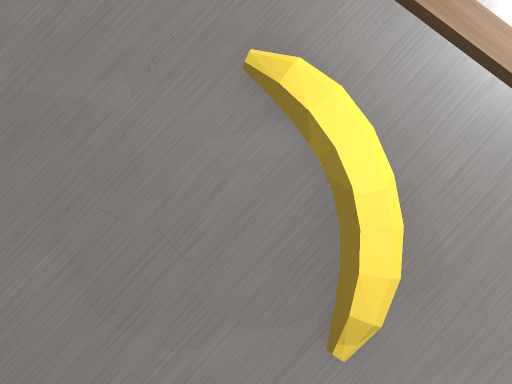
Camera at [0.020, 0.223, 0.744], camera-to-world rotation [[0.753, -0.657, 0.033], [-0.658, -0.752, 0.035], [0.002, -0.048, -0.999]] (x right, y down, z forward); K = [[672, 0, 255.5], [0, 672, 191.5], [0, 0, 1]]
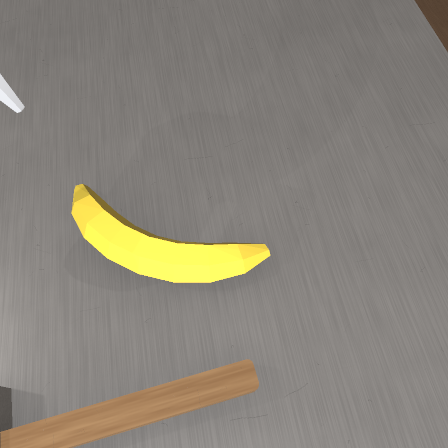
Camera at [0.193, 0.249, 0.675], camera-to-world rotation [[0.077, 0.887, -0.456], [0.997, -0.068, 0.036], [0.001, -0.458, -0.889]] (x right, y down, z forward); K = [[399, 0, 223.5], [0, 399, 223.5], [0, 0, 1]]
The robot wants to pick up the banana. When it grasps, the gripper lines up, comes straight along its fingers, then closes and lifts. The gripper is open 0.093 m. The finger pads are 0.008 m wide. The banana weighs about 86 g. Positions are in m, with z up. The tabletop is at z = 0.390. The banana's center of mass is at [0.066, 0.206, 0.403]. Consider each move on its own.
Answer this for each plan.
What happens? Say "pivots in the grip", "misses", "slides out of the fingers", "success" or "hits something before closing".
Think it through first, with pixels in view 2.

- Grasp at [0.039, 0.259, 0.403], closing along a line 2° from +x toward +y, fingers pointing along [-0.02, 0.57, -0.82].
Open fingertips: [215, 159] and [227, 263]
Their height above the table: 0.013 m
Way in: a finger hits the banana at [209, 258].
Answer: hits something before closing

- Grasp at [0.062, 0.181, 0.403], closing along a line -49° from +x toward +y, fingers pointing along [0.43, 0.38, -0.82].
Open fingertips: [69, 284] and [166, 203]
Their height above the table: 0.013 m
Way in: clear.
The fingers overlap it by 0.021 m from their tips.
Width at the pads: 0.033 m
Once gripped, the pads press on it about 15° from head-on.
Weight: about 86 g
Center of mass: [153, 244]
The pads can hold that.
Answer: success
